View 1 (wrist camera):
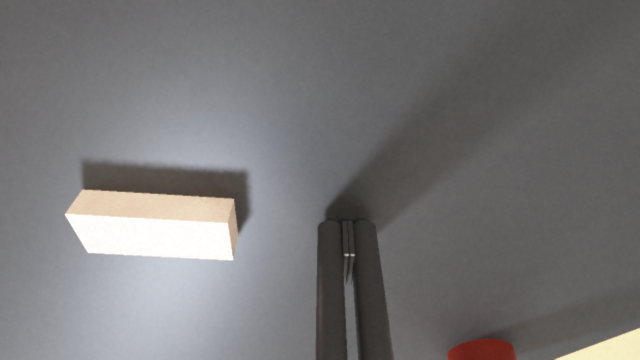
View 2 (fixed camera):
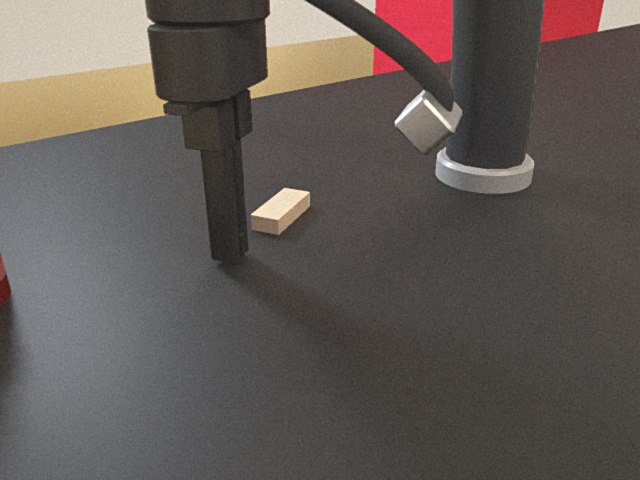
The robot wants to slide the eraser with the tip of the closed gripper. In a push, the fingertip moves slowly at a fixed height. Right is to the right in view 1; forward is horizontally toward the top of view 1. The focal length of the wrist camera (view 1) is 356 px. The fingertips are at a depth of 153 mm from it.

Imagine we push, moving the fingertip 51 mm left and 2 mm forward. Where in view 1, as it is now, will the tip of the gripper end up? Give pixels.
[226, 233]

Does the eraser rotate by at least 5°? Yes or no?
No

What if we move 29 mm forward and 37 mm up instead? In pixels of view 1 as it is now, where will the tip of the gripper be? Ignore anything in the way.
[356, 274]
